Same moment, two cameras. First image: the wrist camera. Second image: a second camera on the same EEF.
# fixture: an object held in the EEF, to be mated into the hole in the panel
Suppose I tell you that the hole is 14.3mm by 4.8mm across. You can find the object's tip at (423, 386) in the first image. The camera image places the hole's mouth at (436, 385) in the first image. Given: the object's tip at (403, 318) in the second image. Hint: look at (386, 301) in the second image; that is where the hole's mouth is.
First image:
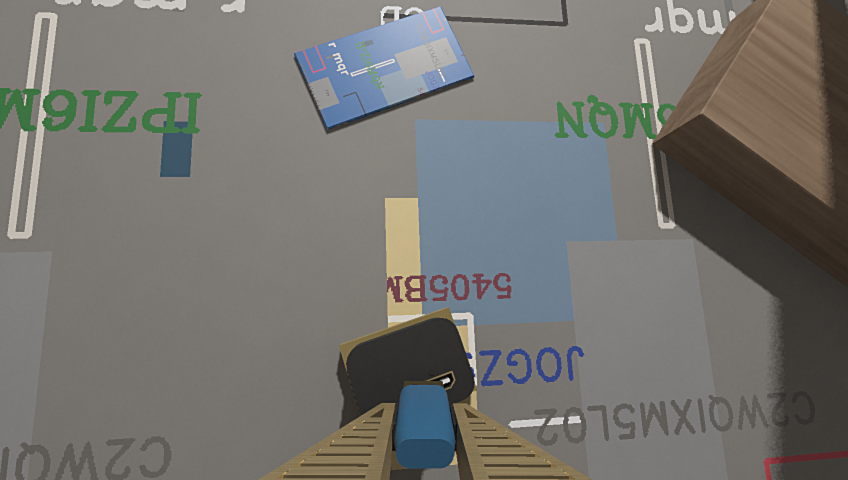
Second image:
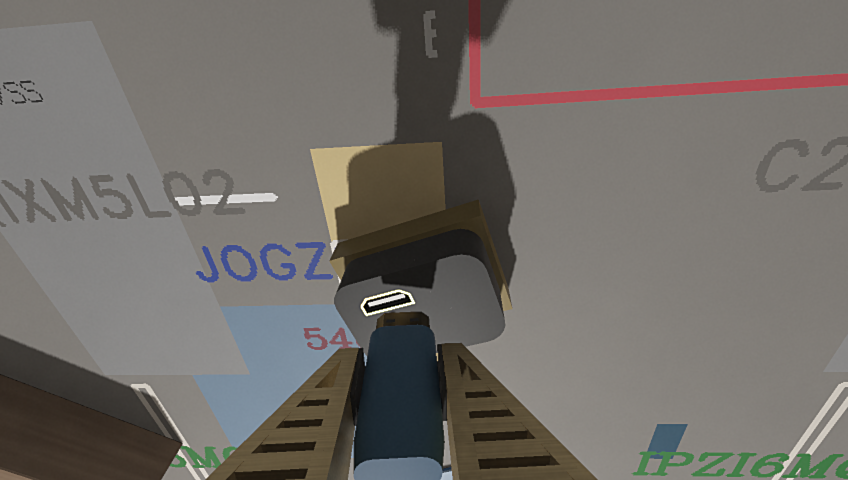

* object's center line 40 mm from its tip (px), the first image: (424, 440)
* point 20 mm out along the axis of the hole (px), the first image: (444, 395)
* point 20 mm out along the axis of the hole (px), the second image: (374, 355)
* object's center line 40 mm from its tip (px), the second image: (399, 441)
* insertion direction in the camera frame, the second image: [0.06, -0.53, 0.85]
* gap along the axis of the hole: 6 mm
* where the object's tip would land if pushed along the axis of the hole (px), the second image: (405, 303)
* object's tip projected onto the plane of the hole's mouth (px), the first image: (421, 383)

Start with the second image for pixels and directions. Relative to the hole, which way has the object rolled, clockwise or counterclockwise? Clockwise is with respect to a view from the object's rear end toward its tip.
clockwise

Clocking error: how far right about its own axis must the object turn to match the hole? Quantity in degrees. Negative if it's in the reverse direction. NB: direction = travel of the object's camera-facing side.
-19

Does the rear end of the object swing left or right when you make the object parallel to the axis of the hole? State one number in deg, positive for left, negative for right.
3

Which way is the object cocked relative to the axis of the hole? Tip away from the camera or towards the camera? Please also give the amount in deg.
away, 11 deg
